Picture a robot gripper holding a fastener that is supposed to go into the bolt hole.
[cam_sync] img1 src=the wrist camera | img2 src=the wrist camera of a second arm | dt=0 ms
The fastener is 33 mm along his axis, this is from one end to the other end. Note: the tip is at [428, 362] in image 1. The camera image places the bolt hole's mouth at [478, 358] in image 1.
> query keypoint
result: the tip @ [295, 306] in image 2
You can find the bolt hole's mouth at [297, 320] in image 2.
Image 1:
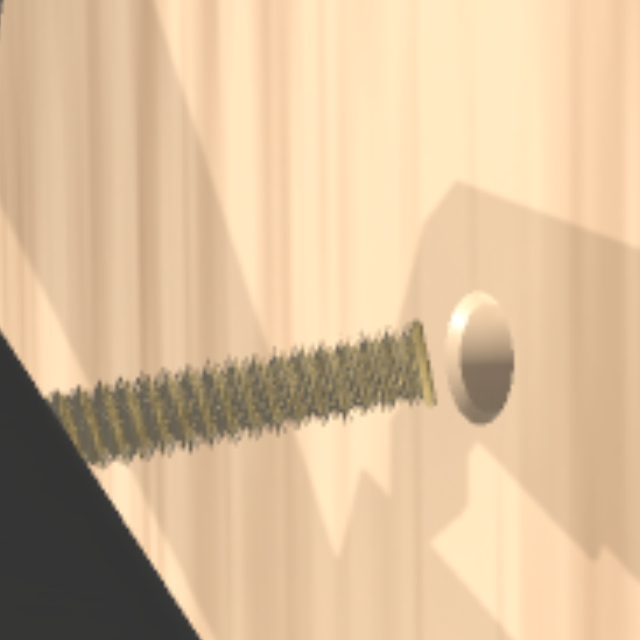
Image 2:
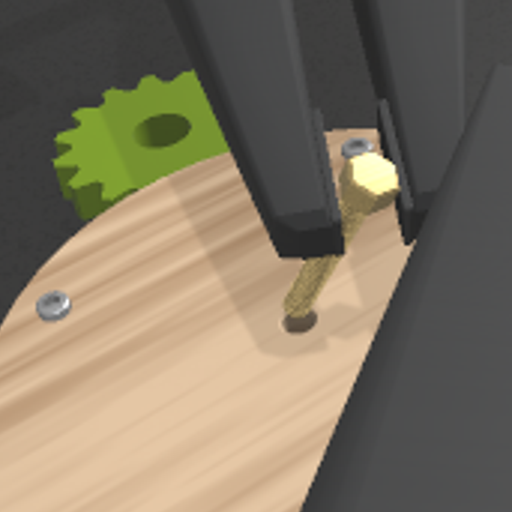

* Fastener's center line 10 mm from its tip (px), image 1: [196, 407]
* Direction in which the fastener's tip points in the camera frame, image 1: [0.96, -0.18, -0.21]
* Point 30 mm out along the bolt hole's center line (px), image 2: [268, 147]
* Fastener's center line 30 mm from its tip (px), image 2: [367, 185]
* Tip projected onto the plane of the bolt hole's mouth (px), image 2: [297, 319]
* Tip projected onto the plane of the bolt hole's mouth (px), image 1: [480, 360]

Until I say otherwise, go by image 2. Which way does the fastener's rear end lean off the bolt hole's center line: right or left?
Right

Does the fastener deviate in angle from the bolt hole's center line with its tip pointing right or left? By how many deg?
Left, 21°

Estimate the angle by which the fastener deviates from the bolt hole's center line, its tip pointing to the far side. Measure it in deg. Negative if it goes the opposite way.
20

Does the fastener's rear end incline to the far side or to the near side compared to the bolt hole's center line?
Near side

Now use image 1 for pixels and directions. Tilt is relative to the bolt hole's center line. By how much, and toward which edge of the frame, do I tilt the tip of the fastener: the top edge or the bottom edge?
9° toward the bottom edge

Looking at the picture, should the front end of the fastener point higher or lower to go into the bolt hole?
lower
